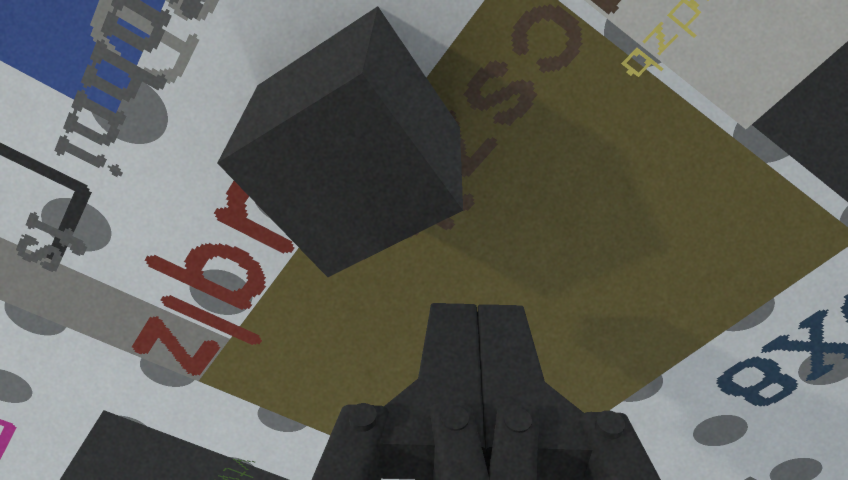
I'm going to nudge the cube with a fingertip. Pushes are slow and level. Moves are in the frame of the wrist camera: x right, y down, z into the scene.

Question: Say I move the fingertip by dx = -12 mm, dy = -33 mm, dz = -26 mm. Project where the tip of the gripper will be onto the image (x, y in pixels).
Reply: [418, 141]

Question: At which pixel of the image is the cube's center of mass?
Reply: [352, 143]

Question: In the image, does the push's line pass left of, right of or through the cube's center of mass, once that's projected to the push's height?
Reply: Right of it

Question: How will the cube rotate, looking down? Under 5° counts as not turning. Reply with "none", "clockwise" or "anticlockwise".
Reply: anticlockwise

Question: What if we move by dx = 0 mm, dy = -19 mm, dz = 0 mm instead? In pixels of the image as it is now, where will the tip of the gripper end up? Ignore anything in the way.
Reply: [475, 231]

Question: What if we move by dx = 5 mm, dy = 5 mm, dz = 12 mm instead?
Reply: [492, 337]

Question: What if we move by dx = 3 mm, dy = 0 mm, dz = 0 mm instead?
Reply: [489, 322]

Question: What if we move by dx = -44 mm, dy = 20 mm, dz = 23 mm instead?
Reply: [288, 392]

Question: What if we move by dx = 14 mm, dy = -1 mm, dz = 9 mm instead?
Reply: [533, 310]
